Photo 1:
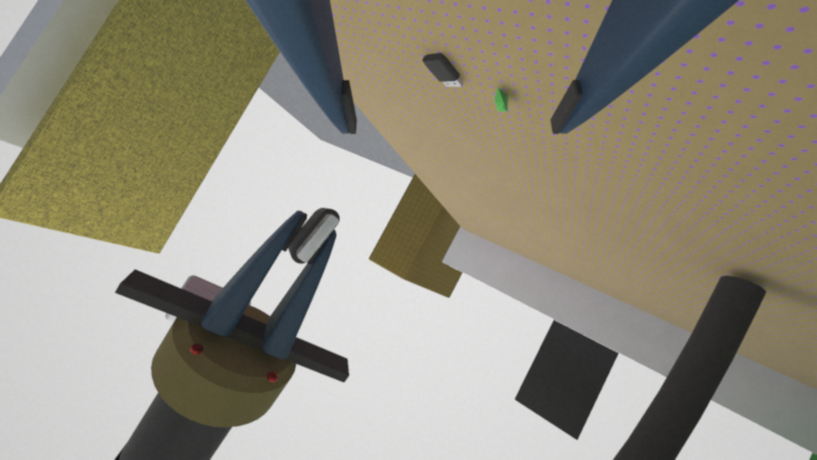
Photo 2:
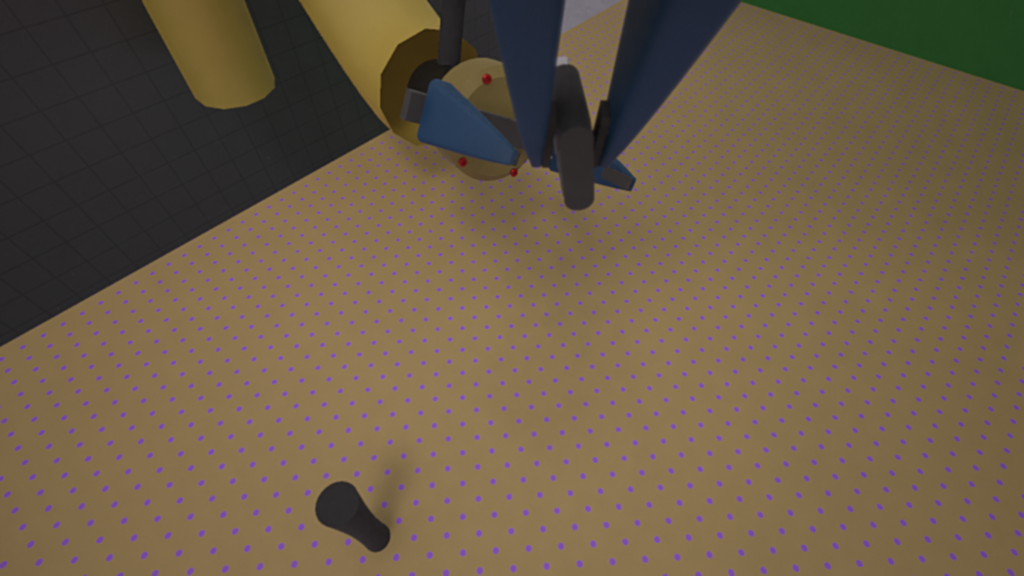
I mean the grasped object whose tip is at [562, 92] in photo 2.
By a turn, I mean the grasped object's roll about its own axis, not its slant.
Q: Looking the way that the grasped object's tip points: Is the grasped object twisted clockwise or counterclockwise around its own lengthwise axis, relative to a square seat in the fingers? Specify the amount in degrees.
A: Counterclockwise, 9°
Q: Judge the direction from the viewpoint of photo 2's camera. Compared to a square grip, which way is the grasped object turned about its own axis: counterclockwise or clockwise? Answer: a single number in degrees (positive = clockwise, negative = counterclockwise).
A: -9
